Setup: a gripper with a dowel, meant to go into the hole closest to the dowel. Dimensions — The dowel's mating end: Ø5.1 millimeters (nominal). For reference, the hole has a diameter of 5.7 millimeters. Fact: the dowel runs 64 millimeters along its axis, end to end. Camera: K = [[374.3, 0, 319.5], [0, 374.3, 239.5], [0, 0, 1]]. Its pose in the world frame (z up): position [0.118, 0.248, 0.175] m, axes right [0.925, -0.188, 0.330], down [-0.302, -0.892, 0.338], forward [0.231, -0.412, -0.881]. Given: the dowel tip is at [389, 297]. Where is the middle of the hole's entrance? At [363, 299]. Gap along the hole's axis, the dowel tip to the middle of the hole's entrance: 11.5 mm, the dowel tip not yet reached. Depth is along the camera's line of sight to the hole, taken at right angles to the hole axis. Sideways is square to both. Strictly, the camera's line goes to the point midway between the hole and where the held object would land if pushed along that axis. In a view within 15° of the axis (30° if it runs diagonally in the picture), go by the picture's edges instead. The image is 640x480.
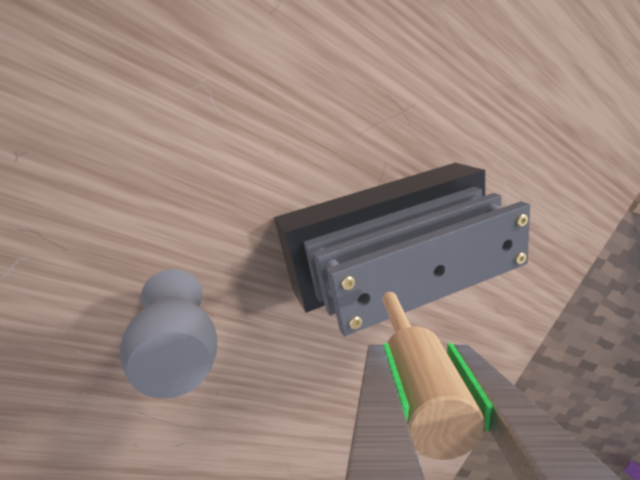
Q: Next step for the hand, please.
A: Swing the dowel's back end 11 degrees right and 17 degrees farther from the camera, pivoting on its tip. Move the dowel 7.3 mm left and 1.9 mm farther from the camera. Then slide it straight in.

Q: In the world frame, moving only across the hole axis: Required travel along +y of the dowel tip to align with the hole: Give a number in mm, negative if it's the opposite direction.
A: -5.2

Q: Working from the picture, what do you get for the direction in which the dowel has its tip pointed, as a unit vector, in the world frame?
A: [0.30, -0.16, -0.94]

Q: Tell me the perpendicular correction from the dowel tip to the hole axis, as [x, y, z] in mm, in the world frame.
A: [-5.5, -5.2, 0.0]

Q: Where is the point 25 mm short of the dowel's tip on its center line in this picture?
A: [403, 331]

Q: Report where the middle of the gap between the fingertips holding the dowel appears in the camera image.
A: [416, 353]

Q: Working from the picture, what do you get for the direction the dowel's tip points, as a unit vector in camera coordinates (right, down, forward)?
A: [0.00, -0.26, 0.97]

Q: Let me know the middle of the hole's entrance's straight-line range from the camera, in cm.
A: 15.0 cm

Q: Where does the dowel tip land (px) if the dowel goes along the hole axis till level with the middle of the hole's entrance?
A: [374, 283]
